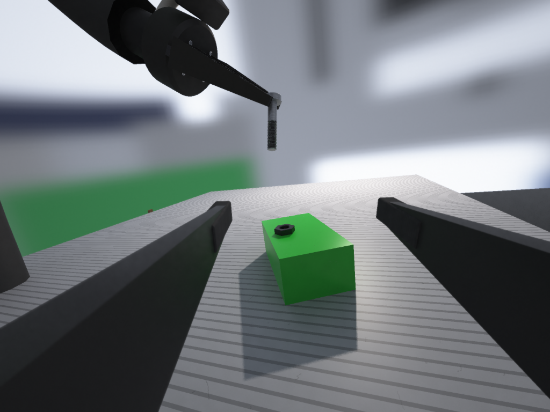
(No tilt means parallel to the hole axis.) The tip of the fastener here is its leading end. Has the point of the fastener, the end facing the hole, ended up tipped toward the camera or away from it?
Toward the camera
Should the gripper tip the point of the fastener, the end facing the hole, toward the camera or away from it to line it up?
Away from it
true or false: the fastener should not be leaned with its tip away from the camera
false
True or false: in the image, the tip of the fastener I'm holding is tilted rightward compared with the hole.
False
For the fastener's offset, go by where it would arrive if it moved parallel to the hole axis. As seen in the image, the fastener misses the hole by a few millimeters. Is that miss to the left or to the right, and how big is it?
To the left, 3 mm
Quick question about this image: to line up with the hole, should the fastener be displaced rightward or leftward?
It should be displaced rightward.
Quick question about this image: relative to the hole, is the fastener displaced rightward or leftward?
It's displaced leftward.
